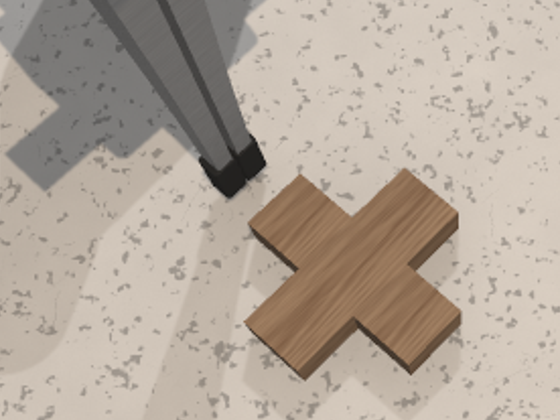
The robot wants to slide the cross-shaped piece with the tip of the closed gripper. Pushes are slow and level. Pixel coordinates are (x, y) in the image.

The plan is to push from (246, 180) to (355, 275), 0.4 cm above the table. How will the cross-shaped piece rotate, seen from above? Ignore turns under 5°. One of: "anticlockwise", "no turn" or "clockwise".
no turn
